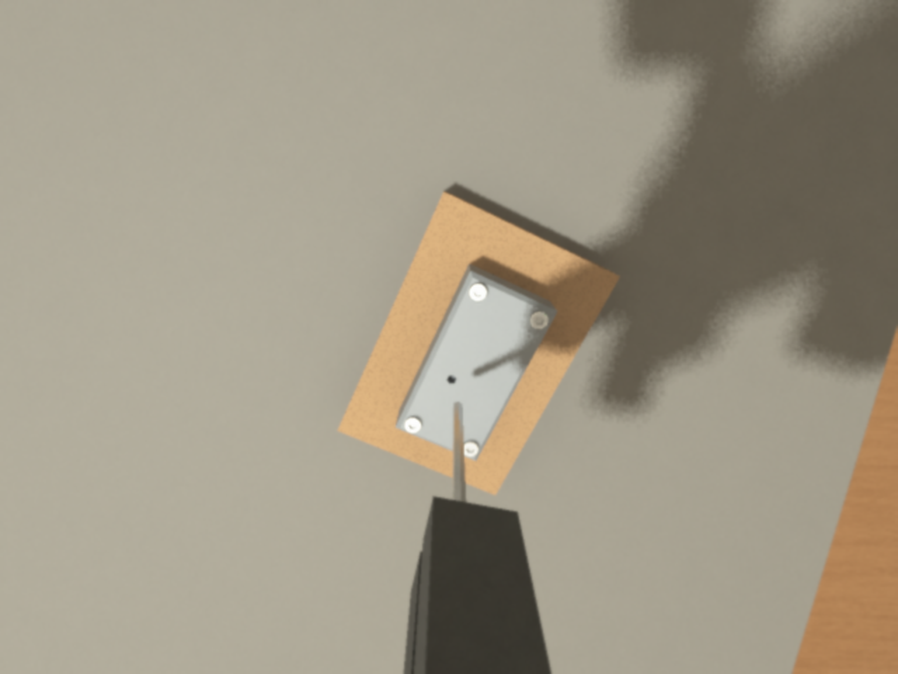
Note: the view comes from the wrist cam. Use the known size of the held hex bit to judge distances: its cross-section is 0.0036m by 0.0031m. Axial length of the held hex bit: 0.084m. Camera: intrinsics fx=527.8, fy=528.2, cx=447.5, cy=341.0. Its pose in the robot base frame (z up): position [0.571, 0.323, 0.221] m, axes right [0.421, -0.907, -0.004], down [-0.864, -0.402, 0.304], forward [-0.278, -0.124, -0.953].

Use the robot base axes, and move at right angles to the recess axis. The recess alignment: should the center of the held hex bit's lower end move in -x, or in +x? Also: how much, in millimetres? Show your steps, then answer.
Move right ≈ -2.0 mm, along [0.44, -0.90, 0.00]
Move away from the camera ≈ -1.1 mm, along [-0.90, -0.44, 0.00]
x: -2.0 × 0.44 + -1.1 × -0.9 = 0.1 mm
Answer: 0.1 mm +x

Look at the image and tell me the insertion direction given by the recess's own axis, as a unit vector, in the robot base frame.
[0.00, 0.00, -1.00]

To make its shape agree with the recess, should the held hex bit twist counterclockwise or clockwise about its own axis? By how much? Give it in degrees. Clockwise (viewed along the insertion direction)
Can't tell exactly from this view: probably between 44 degrees clockwise and 6 degrees clockwise. I'd look again from closer, or from another side.

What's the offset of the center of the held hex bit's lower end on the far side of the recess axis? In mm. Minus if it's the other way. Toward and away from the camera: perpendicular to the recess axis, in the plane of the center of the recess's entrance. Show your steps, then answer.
Tip at (457, 405), recess at (451, 379)
Gap along the axis ≈ 21.4 mm
Pushed straight in, it lands at (456, 382)
Its miss has a component of 2.7 px away from the camera
Scale that way ≈ 2.42 px/mm
Offset = 2.7 / 2.42 = 1.1 mm
Answer: 1.1

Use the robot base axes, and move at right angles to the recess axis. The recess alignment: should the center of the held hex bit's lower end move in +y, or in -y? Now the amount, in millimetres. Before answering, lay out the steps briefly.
Move right ≈ -2.0 mm, along [0.44, -0.90, 0.00]
Move away from the camera ≈ -1.1 mm, along [-0.90, -0.44, 0.00]
y: -2.0 × -0.9 + -1.1 × -0.44 = 2.3 mm
Answer: 2.3 mm +y

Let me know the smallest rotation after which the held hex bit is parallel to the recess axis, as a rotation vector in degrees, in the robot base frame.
[0, 1, 0]

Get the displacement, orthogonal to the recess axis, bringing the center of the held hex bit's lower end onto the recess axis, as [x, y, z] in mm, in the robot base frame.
[0.1, 2.3, 0.0]

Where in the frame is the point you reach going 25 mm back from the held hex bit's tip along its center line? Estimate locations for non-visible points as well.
(458, 441)

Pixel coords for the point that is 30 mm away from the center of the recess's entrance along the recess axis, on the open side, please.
(451, 413)

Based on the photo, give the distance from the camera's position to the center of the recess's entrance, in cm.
20.3 cm

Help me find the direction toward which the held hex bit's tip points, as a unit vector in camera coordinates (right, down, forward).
[0.01, -0.31, 0.95]

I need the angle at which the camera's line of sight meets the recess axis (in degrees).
22

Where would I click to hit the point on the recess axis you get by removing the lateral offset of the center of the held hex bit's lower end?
(451, 402)

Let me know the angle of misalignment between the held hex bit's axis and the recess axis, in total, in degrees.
1
